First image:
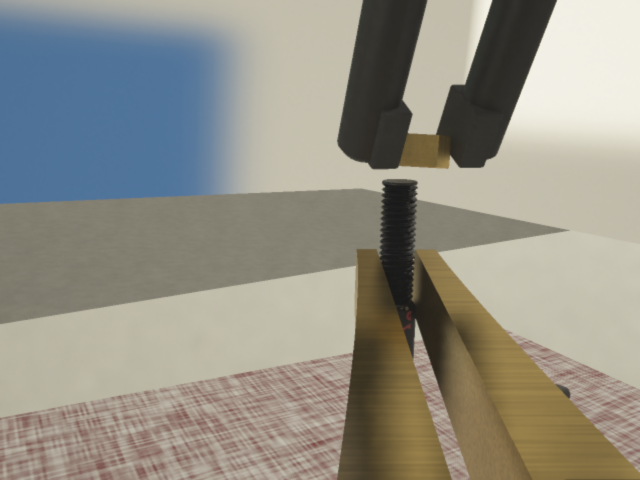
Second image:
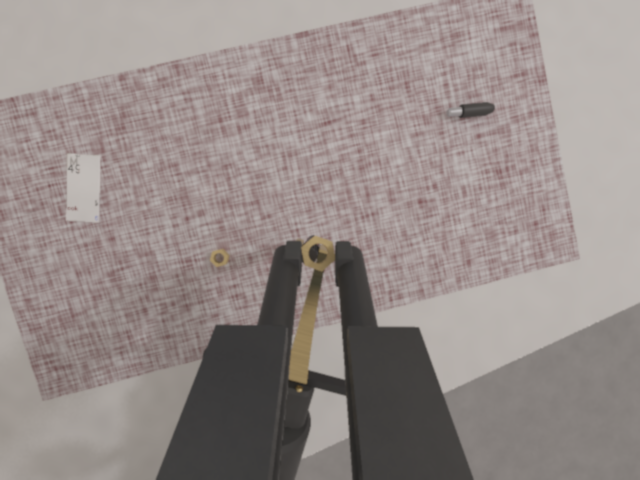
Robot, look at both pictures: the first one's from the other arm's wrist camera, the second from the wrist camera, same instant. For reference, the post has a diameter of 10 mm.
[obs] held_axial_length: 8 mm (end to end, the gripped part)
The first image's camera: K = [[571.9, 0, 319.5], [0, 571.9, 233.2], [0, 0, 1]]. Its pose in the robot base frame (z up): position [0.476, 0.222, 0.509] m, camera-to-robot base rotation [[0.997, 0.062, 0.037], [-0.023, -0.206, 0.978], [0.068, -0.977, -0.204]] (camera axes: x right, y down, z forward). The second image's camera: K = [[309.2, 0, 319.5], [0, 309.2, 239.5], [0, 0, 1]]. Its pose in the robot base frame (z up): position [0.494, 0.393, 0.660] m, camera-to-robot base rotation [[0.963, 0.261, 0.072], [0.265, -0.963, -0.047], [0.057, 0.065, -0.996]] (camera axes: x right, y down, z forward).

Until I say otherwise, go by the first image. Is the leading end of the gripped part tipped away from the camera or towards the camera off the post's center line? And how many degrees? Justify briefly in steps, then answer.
If it were straight, the gripped part would be seen about 84° from end-on
It's seen about 90° from end-on
Its tail end leans 90 - 84 = 6° away from the camera, so its leading end points towards the camera
Final answer: 6 deg towards

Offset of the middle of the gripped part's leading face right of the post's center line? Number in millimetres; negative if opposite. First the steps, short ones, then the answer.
Leading end at (414, 166), post at (400, 180)
Gap along the axis ≈ 3.4 mm
Pushed straight on, it lands at (414, 179)
Its miss has a component of 14.1 px right
Scale that way ≈ 3.73 px/mm
Offset = 14.1 / 3.73 = 3.8 mm
Final answer: 3.8

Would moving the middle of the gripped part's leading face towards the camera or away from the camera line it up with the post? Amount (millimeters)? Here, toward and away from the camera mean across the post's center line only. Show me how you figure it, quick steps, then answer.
Leading end at (414, 166), post at (400, 180)
Gap along the axis ≈ 3.4 mm
Pushed straight on, it lands at (414, 179)
Its miss has a component of 1.8 px away from the camera
Scale that way ≈ 0.45 px/mm
Offset = 1.8 / 0.45 = 4.0 mm
Final answer: 4.0 mm towards
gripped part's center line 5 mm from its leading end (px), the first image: (416, 148)
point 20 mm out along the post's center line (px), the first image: (403, 104)
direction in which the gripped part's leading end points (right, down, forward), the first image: [-0.06, 0.99, 0.13]
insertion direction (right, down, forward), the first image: [-0.01, 0.98, 0.22]
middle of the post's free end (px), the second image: (308, 255)
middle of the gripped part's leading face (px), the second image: (317, 253)
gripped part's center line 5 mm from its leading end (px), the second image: (318, 253)
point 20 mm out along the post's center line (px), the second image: (306, 260)
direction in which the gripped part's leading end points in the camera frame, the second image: [-0.07, 0.01, 1.00]
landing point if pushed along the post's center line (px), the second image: (317, 252)

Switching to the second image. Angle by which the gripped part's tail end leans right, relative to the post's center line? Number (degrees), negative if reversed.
4
